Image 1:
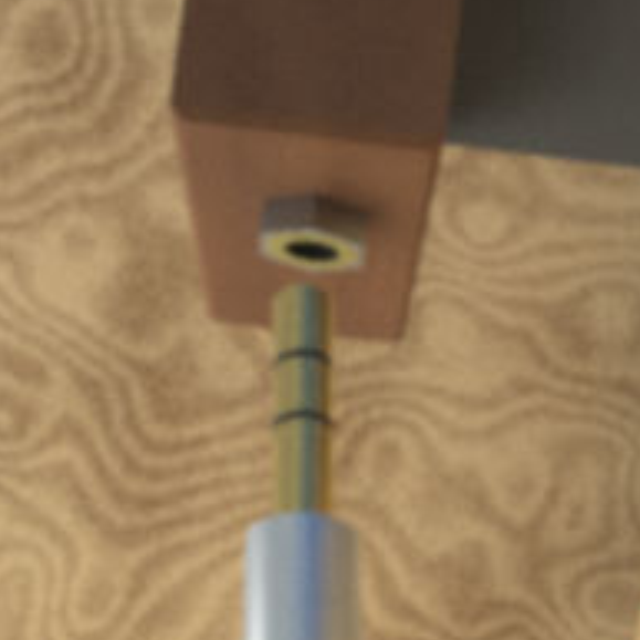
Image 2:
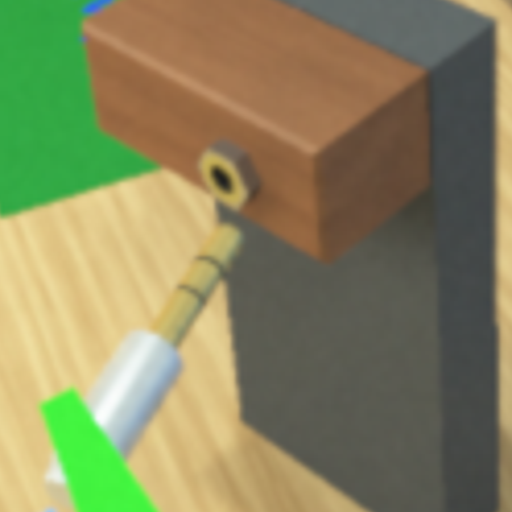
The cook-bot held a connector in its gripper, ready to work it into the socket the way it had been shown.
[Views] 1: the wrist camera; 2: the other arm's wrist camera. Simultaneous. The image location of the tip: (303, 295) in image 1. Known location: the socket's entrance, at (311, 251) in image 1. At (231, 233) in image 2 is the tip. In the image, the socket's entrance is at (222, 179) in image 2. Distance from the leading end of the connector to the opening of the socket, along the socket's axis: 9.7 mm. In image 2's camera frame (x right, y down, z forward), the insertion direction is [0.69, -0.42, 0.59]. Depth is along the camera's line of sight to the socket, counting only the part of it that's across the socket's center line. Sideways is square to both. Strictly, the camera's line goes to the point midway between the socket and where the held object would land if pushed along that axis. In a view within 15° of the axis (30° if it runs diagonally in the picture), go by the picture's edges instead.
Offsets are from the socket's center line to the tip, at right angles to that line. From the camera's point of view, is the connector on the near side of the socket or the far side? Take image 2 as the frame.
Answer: The near side.
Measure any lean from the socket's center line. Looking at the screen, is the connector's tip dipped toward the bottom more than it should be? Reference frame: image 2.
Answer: No
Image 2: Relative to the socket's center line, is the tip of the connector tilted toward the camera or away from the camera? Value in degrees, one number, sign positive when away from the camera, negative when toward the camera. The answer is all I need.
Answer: 7
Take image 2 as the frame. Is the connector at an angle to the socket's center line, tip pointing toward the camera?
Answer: No
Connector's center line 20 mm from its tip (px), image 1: (303, 454)
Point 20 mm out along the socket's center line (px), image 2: (147, 233)
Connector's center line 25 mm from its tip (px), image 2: (167, 332)
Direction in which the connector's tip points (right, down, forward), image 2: [0.43, -0.58, 0.69]
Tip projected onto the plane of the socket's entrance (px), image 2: (267, 206)
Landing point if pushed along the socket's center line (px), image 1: (313, 210)
